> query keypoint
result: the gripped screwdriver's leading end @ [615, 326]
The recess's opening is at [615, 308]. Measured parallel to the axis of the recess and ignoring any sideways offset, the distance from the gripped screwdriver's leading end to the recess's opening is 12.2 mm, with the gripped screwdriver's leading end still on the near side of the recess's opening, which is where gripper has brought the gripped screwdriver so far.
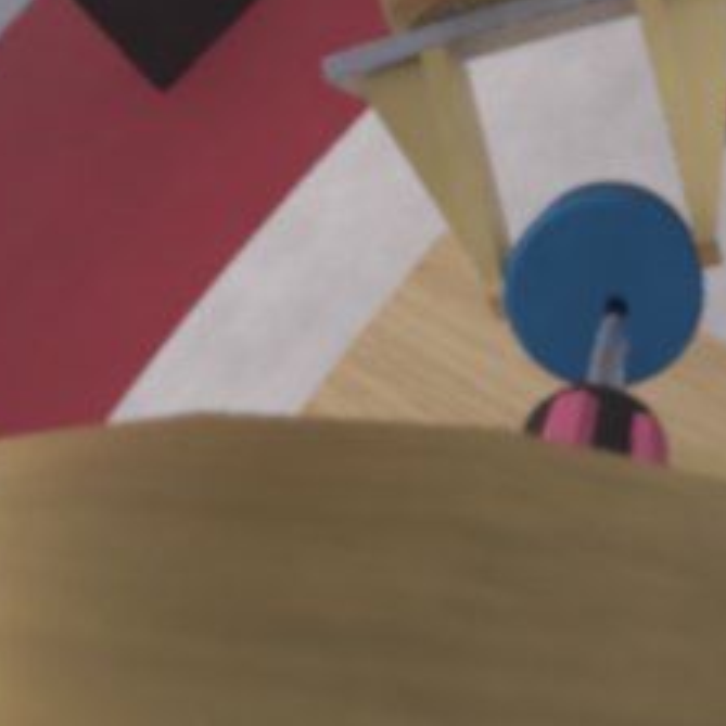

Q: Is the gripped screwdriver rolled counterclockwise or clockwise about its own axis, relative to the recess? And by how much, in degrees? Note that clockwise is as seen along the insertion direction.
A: Hard to tell from this view: somewhere between 23 deg clockwise and 7 deg counterclockwise. I'd look again from closer, or from another side.
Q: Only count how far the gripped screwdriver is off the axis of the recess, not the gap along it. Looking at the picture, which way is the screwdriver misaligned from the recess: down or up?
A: Down
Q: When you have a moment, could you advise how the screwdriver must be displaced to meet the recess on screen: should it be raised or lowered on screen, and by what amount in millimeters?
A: Raised, 1.3 mm
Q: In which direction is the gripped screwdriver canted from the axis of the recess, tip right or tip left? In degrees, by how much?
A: 0 deg
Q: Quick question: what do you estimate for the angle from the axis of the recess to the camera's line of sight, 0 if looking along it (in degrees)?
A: 12
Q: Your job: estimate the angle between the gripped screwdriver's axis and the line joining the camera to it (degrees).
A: 13
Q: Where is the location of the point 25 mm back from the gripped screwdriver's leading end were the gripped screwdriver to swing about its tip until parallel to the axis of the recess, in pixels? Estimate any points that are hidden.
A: [609, 357]
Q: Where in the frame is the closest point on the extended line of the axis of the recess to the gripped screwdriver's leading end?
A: [613, 320]
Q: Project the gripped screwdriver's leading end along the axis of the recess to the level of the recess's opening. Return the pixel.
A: [617, 314]
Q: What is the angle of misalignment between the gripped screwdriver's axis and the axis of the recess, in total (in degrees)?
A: 0
